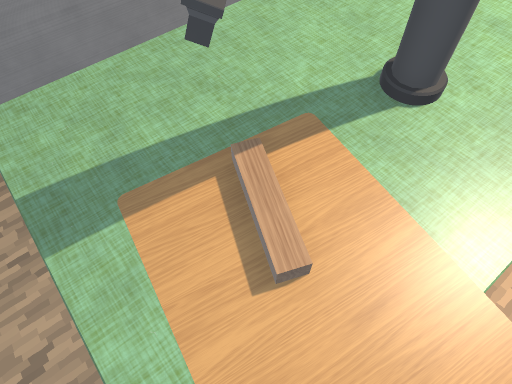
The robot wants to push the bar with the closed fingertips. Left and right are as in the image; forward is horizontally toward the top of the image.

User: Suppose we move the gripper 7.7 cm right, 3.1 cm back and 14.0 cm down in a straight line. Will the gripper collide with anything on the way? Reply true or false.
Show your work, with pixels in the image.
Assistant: Path of the gripper's tip: (197, 38) to (289, 178)
Height above the table: 18.8 cm to 4.8 cm
Nothing is in the way.
Answer: false
